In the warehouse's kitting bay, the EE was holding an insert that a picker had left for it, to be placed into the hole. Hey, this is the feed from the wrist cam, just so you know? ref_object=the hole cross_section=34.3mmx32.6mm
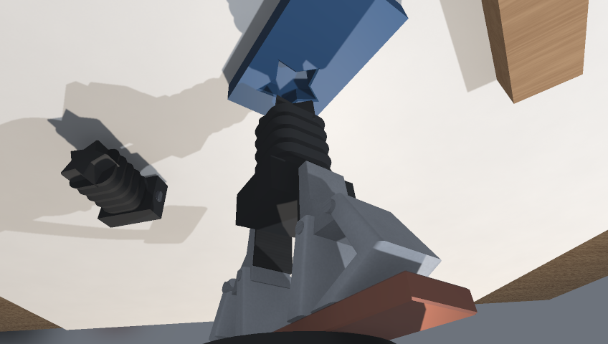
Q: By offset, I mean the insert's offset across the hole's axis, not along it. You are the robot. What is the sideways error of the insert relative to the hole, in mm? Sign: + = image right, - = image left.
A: -3 mm
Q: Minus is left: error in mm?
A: -3 mm
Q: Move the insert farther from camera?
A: No
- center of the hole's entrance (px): (291, 87)
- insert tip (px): (288, 115)
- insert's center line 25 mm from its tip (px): (291, 150)
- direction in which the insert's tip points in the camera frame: [-0.09, -0.80, 0.60]
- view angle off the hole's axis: 38°
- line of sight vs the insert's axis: 43°
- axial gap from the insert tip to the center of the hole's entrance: 21 mm
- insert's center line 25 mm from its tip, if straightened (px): (291, 150)
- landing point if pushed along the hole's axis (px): (286, 90)
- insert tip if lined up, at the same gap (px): (293, 112)
